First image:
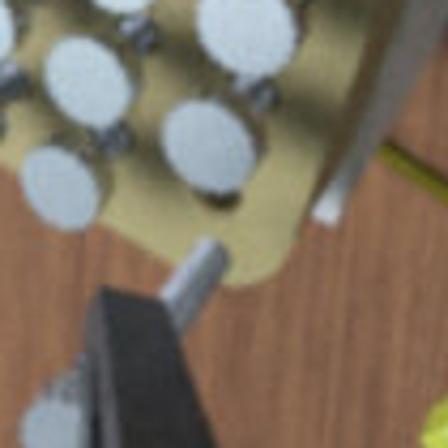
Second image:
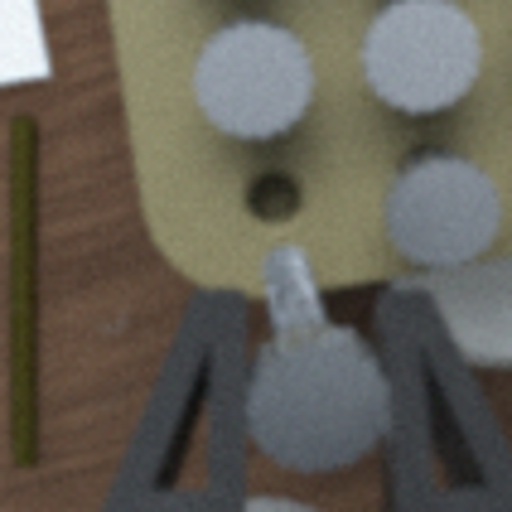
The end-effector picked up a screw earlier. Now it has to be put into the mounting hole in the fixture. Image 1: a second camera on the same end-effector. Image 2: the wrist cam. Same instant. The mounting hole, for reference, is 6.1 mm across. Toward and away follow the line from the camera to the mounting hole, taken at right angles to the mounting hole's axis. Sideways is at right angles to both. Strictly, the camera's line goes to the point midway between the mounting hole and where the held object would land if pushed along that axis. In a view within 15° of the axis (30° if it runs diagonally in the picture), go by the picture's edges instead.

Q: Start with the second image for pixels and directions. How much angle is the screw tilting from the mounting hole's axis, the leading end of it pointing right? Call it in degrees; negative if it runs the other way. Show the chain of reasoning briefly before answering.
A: Leading end at [286, 266]
30 mm back along its center line: [310, 374]
If it were straight, that would be at [297, 374]
The difference has a component of 13.1 px right
At about 11.71 px/mm, that's 13.1 / 11.71 = 1.1 mm
Its back end leans asin(1.1 / 30) = 2° that way, so its leading end points left
=> -2

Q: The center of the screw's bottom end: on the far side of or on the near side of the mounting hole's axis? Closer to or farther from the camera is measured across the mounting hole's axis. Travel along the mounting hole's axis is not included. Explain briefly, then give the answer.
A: The second image: leading end at [286, 266], mounting hole at [274, 201]
The first image: leading end at [214, 255], mounting hole at [219, 195]
Let g be the gap along the axis, d the offset away from the second image's camera, and s the offset to the right in the second image
s ≈ 0.6 mm
In the second image it looks 7.0 mm out along the axis: 0.28 g + 0.96 d - 0.01 s = 7.0
In the first image it looks 6.0 mm out along the axis: 0.63 g - 0.16 d - 0.76 s = 6.0
Solving: g = 11.3 mm, d = 4.0 mm
=> Far side

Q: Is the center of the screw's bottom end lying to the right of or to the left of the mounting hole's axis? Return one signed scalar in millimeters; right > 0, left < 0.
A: 0.6

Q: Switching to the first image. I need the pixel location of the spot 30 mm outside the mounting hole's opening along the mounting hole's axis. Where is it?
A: [117, 329]

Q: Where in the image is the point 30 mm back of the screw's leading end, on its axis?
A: [105, 406]

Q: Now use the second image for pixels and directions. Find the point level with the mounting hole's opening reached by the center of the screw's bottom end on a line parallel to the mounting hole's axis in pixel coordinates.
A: [283, 235]

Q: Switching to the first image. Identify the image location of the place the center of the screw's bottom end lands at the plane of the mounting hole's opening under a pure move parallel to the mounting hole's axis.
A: [247, 208]

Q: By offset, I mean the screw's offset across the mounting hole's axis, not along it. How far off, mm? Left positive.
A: -3.9 mm
